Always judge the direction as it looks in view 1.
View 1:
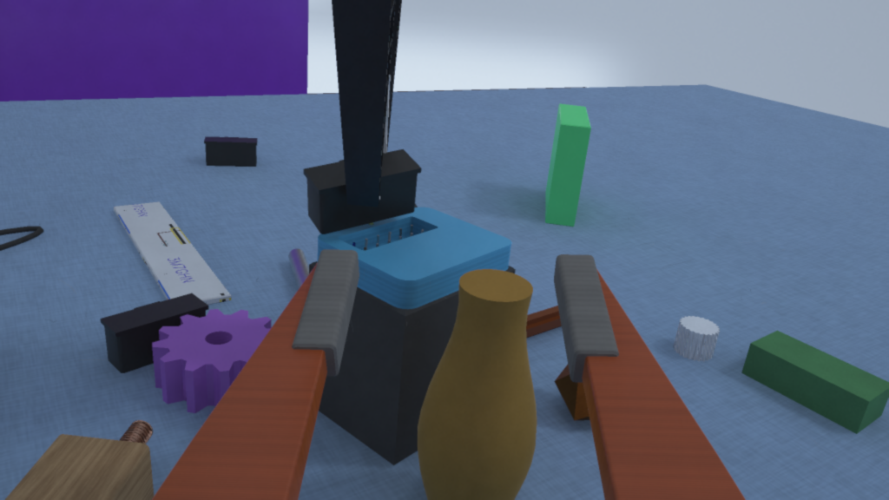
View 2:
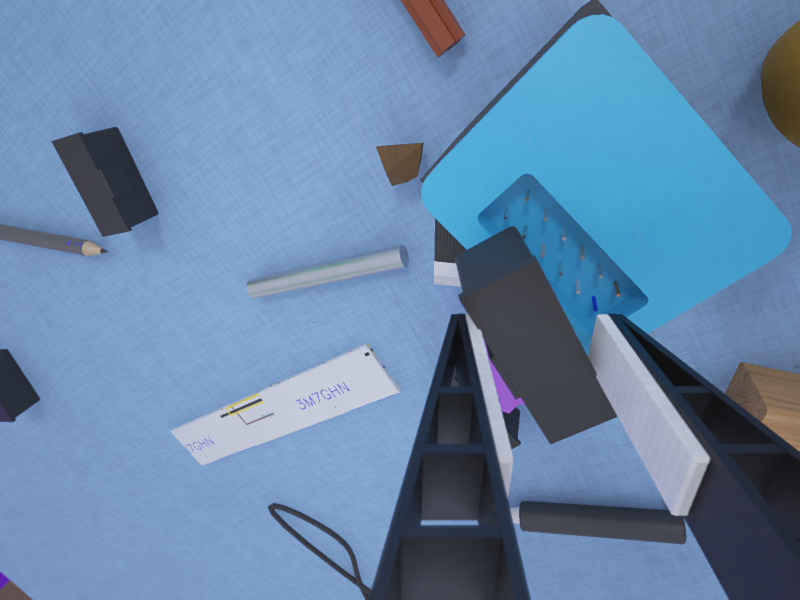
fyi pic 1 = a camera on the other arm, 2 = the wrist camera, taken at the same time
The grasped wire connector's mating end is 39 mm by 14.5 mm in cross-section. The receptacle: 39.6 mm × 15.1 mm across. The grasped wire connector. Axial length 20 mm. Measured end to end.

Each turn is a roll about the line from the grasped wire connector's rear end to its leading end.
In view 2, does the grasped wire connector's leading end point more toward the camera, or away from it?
away
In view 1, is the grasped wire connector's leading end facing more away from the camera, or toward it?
away
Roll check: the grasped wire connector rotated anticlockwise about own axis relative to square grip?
yes
